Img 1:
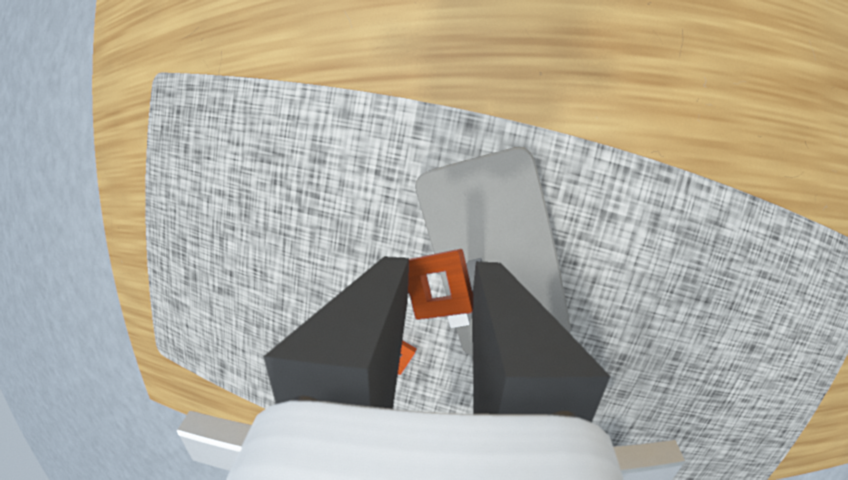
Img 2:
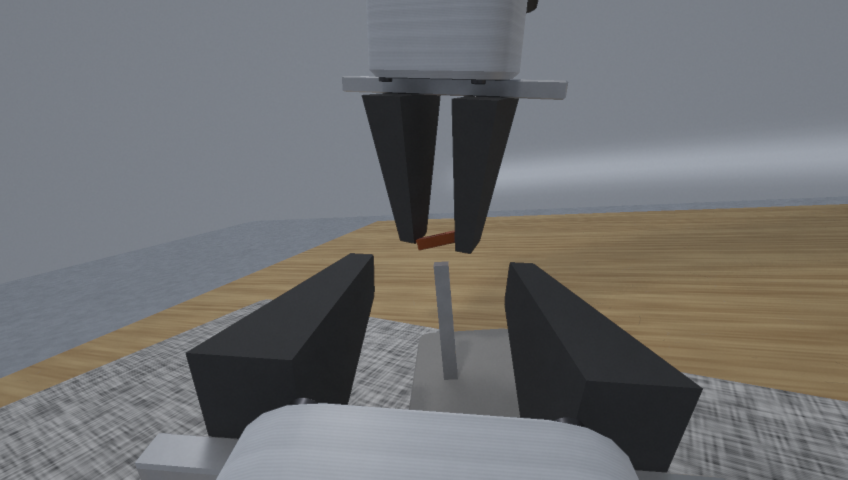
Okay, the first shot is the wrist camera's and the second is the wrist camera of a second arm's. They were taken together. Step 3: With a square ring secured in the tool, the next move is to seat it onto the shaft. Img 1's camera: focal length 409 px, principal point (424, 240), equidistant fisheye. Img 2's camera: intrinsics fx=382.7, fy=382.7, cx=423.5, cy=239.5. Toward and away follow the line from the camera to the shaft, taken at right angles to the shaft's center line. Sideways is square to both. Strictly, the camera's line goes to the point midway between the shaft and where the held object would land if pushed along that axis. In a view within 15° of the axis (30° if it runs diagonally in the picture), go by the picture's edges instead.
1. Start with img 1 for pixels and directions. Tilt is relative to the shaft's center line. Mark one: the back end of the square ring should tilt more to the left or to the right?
right
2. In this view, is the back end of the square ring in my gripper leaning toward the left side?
Yes
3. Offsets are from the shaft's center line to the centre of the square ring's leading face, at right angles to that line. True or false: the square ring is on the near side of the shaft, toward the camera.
True
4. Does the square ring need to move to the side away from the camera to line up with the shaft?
Yes
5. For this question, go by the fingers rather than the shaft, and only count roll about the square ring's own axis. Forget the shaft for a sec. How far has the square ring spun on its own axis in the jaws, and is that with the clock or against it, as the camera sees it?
17 degrees against the clock
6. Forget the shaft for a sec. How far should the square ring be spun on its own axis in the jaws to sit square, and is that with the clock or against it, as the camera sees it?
17 degrees with the clock
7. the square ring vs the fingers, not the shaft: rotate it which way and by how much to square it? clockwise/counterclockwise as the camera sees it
clockwise, 17°
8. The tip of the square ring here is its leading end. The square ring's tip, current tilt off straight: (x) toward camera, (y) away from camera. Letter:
y
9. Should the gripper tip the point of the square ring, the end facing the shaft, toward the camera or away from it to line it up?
Toward the camera
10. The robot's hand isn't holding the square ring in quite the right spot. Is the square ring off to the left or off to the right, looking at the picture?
It's off to the left.
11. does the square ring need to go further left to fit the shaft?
no
